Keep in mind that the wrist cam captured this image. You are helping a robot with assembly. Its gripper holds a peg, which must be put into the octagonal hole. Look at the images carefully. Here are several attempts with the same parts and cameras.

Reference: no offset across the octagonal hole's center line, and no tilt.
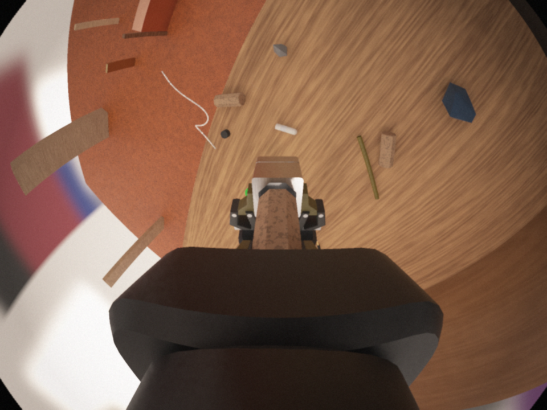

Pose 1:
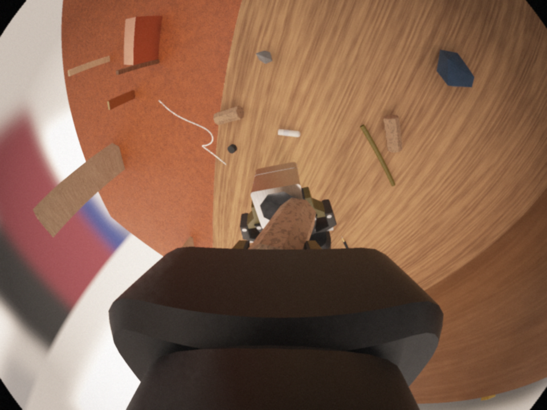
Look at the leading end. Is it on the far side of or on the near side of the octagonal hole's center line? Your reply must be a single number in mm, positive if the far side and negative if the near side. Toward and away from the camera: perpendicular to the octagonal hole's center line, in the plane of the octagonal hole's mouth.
3.3
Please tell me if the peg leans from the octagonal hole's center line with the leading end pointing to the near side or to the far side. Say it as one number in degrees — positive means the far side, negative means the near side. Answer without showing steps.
12
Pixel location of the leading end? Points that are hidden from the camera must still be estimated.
[297, 214]
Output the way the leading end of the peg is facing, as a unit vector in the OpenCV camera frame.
[0.32, -0.41, 0.85]

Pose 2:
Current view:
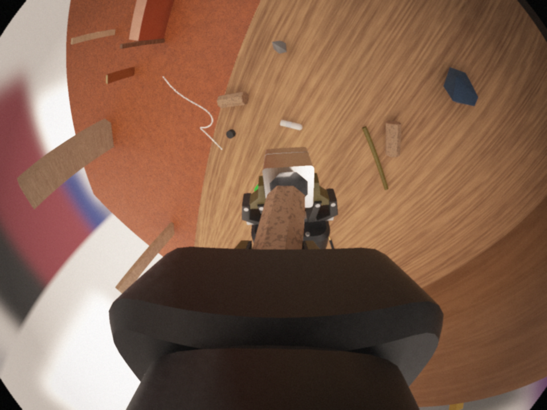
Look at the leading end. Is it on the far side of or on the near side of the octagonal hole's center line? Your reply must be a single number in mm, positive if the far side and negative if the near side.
2.8
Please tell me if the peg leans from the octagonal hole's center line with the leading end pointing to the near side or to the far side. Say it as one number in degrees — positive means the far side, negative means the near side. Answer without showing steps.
-5
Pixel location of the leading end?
[286, 200]
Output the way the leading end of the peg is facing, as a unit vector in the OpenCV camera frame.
[0.14, -0.67, 0.73]

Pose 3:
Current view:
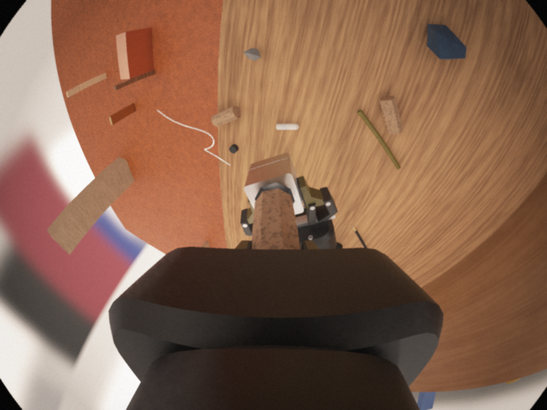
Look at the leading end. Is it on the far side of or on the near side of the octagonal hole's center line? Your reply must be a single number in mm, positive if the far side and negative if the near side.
0.0
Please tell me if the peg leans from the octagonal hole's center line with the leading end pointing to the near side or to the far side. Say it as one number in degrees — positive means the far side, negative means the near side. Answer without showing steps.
1
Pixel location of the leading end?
[274, 204]
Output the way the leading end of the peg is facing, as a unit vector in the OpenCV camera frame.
[-0.03, -0.59, 0.80]

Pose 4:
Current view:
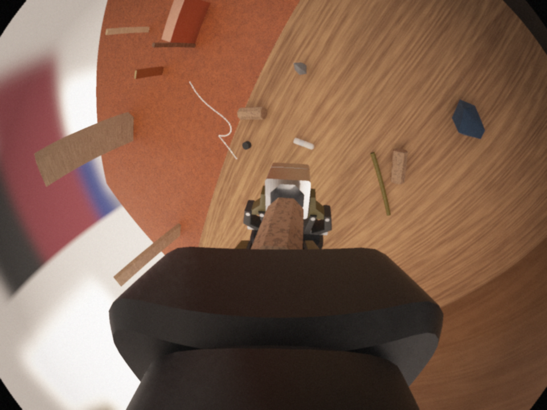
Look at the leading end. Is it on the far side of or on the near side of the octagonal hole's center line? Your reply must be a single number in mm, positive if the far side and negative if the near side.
0.4
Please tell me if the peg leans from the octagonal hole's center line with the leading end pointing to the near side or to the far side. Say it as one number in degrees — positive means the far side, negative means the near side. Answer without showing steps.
7
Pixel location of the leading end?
[285, 213]
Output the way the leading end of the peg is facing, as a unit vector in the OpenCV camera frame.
[0.13, -0.42, 0.90]

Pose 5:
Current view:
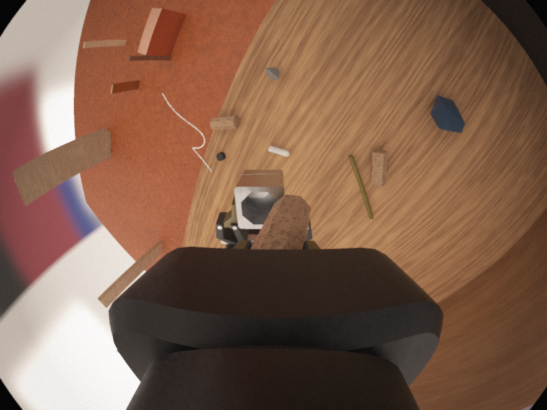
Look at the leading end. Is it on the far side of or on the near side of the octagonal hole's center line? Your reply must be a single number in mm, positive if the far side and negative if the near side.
-1.1
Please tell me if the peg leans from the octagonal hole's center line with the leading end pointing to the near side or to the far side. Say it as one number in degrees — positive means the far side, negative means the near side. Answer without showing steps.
-1
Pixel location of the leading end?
[292, 210]
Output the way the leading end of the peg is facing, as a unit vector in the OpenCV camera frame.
[0.24, -0.48, 0.85]
